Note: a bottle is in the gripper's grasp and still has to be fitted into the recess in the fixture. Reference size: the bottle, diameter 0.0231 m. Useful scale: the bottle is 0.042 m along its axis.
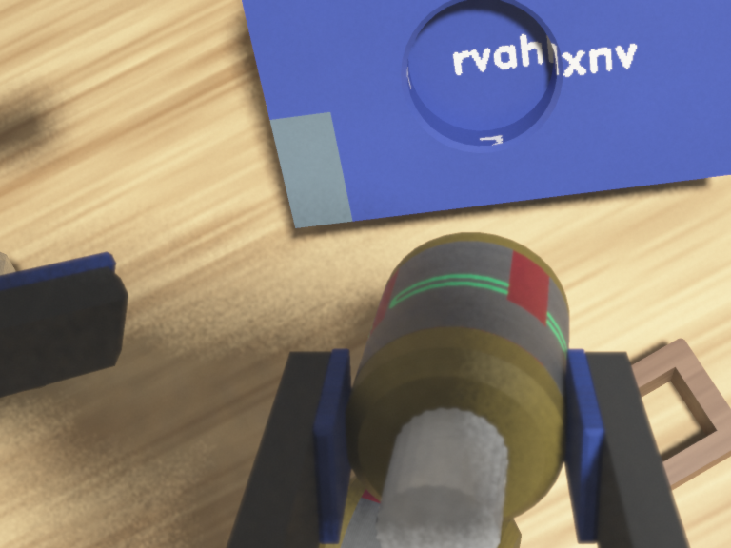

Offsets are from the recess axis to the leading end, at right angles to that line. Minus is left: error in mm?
-2.1 mm
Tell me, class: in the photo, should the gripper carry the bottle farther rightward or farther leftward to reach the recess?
It should carry it farther rightward.
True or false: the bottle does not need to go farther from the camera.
True
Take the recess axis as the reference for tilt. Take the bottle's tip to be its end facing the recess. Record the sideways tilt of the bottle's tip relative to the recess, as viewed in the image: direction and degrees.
Right, 6°
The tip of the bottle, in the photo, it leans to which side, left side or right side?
right
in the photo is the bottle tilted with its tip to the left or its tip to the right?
right
